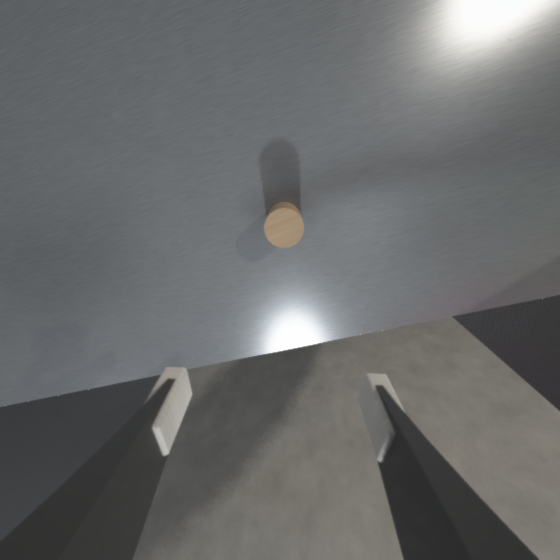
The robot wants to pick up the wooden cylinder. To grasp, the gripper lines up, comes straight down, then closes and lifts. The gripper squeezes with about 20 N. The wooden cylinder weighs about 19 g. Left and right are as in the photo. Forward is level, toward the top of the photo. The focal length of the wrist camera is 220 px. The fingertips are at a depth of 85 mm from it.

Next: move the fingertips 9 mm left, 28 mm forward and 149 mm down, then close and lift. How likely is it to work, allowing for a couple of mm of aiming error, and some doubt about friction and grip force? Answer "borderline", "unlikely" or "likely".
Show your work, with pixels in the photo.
Open fingertips: (234, 223) and (305, 225)
Their height above the table: 14 mm
Way in: clear.
The fingers overlap it by 21 mm from their tips.
Width at the pads: 33 mm
Once gripped, the pads press on it head-on.
Weight: about 19 g
Center of mass: (284, 224), 2 mm horizontally from the middle of where it's gripped
The pads can hold that.
Answer: likely
